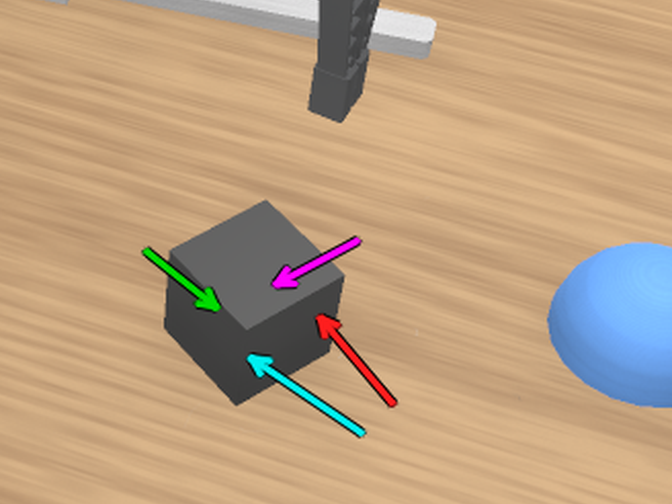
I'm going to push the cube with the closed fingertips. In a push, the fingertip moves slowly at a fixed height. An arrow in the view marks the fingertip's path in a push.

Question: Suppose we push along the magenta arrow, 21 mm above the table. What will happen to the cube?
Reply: It slides along with almost no turn.
